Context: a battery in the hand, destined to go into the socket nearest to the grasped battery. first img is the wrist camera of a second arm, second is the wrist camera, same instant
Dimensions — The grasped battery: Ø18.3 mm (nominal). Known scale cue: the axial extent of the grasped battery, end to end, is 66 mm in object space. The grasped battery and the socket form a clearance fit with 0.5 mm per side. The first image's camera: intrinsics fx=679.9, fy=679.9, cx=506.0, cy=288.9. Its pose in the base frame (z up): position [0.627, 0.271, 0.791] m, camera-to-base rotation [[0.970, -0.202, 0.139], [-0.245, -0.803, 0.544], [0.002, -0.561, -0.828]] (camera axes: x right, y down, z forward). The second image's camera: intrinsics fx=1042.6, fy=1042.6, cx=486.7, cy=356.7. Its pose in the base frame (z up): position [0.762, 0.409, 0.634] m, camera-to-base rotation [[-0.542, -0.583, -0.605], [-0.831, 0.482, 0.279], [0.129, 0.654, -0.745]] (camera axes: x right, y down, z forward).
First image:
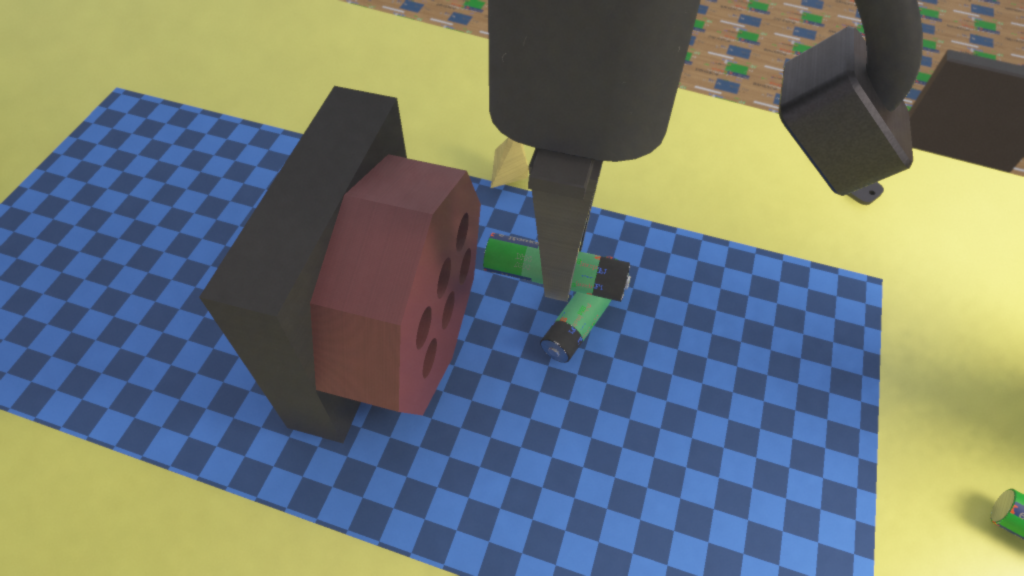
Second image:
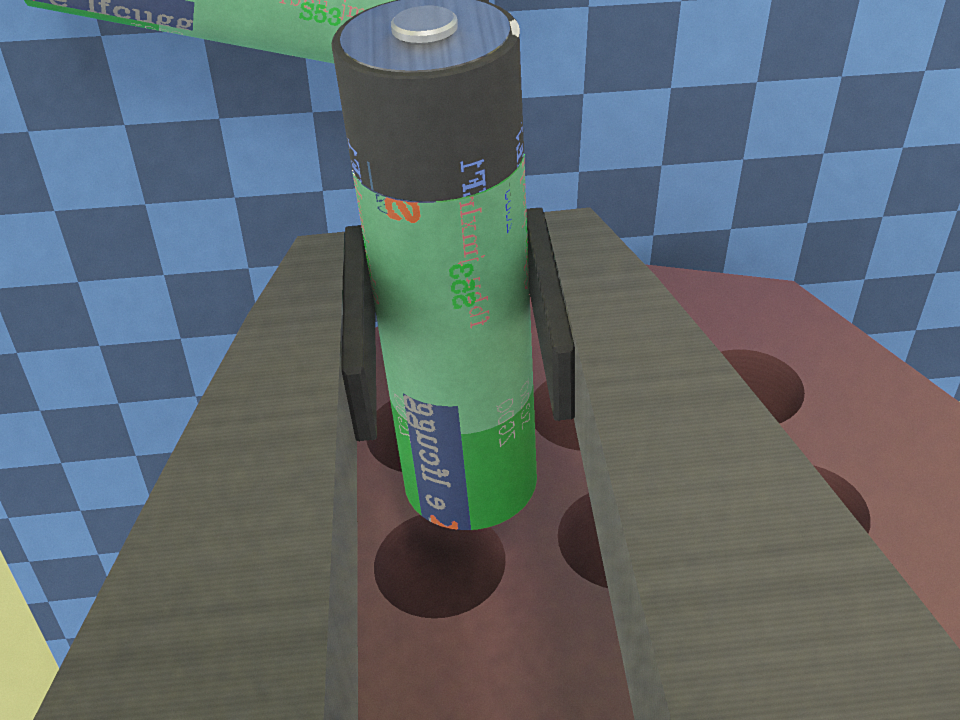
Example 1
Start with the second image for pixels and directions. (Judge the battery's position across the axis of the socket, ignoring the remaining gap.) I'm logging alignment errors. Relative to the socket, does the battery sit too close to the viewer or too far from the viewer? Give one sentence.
It sits too far from the viewer.
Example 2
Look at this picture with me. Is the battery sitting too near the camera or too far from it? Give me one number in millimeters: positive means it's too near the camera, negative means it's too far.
-2.3 mm
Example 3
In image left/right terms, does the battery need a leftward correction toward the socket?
Yes
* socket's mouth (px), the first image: (462, 232)
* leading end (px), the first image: (488, 251)
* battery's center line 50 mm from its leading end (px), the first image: (593, 275)
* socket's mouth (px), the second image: (439, 562)
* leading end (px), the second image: (470, 479)
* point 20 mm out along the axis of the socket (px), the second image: (426, 469)
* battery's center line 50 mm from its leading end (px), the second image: (438, 165)
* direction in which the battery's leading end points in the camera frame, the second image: [0.06, 0.75, 0.66]
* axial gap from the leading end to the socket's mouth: 14.3 mm
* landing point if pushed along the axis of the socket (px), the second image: (477, 544)
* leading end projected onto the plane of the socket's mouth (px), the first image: (459, 244)
